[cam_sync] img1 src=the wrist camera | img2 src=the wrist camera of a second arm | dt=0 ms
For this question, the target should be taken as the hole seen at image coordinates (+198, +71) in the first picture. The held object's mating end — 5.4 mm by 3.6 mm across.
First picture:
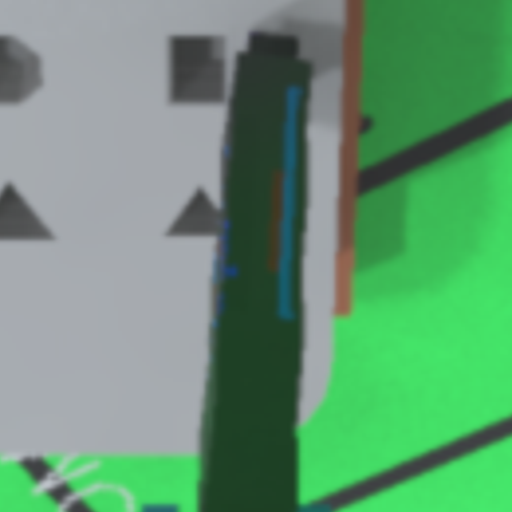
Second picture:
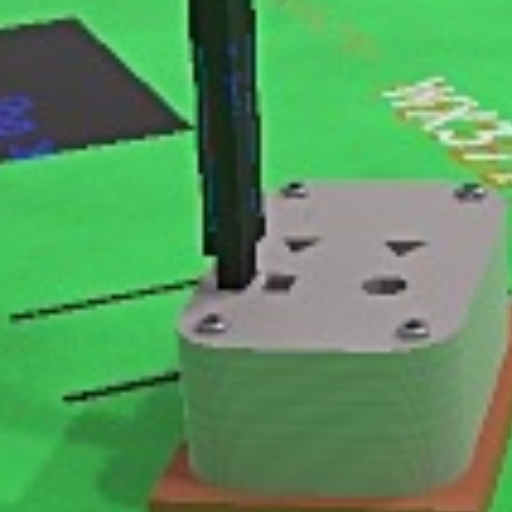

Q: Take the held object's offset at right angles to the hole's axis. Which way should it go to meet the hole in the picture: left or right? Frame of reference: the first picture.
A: Left

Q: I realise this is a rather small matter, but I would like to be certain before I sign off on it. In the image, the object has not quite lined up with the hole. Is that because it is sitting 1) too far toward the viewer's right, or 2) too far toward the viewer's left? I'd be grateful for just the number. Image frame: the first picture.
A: 1

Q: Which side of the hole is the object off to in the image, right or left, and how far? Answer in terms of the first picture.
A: Right, 5 mm

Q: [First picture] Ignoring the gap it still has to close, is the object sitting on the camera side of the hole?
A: Yes

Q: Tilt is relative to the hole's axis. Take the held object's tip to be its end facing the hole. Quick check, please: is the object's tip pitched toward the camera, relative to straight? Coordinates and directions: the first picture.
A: No

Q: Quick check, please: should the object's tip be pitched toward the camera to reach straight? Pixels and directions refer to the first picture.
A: Yes

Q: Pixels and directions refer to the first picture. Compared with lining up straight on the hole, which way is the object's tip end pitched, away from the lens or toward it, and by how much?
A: Away from the lens, 2.3°

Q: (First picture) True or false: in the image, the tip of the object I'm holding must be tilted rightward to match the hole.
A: False

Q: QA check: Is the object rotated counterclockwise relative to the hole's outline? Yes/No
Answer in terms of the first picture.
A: No

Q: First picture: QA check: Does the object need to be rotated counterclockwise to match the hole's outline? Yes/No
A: Yes
